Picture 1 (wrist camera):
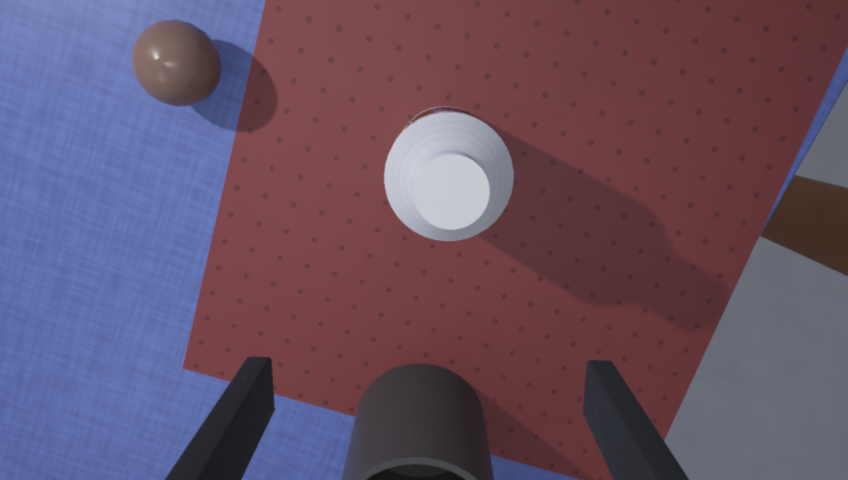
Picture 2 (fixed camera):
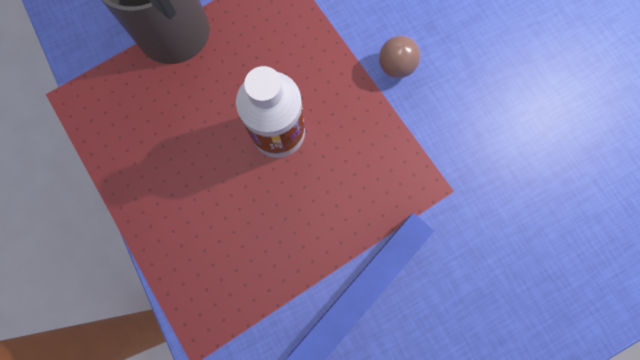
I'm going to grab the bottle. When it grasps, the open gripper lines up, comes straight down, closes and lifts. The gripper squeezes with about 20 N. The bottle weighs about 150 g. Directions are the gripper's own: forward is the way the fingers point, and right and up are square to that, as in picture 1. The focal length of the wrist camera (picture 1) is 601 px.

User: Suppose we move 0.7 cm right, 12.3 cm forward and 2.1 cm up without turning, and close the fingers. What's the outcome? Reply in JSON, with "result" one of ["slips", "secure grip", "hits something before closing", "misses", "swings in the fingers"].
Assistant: {"result": "secure grip"}
